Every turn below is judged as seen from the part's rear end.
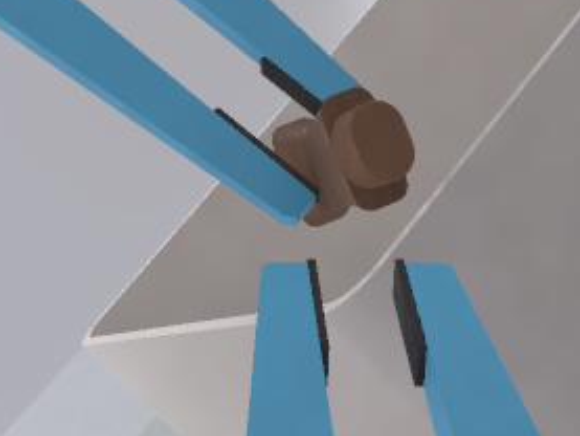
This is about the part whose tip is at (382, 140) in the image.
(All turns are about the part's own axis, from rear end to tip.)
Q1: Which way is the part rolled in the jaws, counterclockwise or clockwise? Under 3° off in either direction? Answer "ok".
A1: counterclockwise
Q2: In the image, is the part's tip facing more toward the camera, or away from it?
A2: toward
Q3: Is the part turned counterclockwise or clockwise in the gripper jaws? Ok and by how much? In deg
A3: counterclockwise, 25.7°
